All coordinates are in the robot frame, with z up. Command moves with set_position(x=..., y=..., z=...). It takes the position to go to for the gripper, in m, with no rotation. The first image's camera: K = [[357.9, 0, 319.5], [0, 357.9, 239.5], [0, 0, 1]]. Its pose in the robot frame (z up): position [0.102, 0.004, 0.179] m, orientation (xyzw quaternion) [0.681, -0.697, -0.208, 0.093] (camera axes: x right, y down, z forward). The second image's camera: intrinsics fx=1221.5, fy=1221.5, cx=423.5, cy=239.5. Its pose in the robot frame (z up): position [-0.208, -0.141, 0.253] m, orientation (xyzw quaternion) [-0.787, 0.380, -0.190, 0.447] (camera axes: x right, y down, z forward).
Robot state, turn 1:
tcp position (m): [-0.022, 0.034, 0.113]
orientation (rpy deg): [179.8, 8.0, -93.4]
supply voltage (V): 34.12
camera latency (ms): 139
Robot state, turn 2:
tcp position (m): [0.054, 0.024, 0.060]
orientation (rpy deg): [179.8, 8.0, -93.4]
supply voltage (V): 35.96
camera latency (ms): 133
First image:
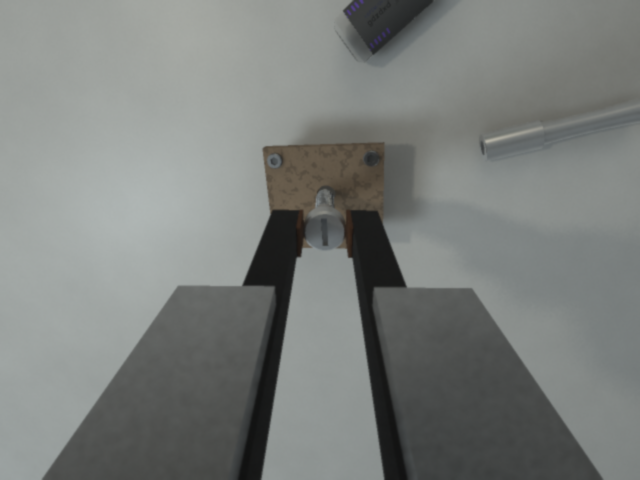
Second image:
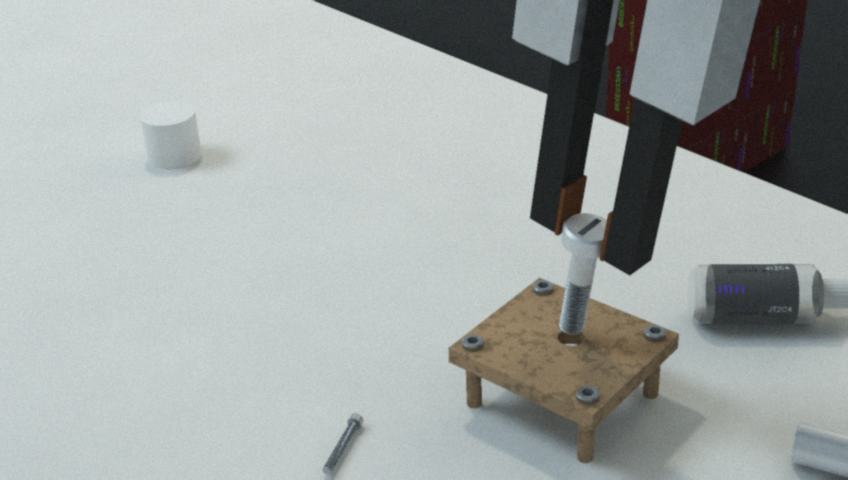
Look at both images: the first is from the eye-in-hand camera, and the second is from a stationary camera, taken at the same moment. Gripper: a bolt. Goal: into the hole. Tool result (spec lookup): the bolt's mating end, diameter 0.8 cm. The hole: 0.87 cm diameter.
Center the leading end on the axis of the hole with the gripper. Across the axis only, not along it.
set_position(x=0.054, y=0.024, z=0.060)

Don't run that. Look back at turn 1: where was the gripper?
[-0.022, 0.034, 0.113]
